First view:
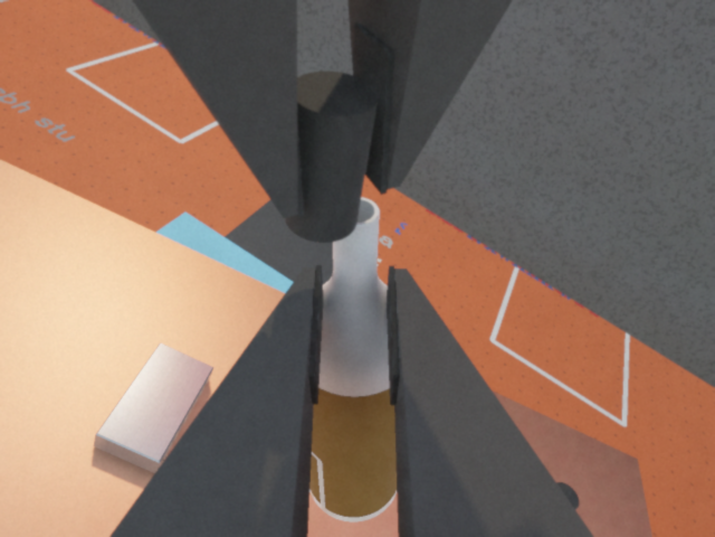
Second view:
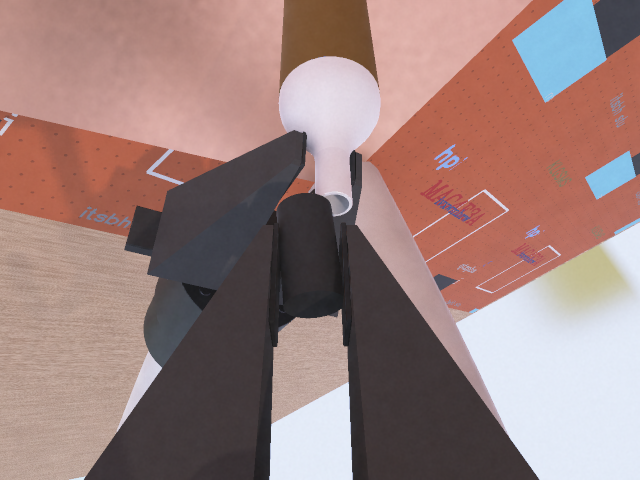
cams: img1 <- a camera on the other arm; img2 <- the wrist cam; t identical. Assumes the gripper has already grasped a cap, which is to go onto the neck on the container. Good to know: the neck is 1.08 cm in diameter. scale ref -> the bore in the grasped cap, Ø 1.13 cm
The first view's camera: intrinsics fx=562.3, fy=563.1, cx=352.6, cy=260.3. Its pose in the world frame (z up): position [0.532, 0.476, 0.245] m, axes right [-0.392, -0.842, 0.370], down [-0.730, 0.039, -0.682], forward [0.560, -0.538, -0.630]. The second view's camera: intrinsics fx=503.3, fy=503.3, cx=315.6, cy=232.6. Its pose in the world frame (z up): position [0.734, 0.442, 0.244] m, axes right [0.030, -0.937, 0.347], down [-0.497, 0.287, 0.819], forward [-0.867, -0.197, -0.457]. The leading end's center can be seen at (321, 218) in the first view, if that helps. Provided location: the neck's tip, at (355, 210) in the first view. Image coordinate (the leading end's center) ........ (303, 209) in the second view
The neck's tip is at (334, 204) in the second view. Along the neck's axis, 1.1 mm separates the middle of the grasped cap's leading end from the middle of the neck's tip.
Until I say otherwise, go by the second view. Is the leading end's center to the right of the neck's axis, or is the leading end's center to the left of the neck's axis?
Left
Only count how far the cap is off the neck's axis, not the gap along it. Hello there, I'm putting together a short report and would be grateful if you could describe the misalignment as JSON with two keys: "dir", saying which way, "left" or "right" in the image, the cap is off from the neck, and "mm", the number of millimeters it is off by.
{"dir": "left", "mm": 8.8}
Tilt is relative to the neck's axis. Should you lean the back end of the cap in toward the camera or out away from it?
toward
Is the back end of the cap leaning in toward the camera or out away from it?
away
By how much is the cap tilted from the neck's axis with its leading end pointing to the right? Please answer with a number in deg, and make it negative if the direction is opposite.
-5
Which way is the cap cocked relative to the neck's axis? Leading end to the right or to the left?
Left
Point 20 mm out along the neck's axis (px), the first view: (356, 132)
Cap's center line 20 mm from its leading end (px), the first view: (329, 141)
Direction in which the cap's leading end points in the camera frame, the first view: [-0.12, 0.70, 0.71]
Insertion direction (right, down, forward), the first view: [0.00, 0.73, 0.68]
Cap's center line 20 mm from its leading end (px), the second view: (310, 269)
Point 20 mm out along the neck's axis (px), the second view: (336, 261)
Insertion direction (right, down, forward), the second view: [-0.01, -0.79, 0.62]
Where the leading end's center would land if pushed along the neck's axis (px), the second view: (303, 206)
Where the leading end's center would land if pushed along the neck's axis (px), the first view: (321, 222)
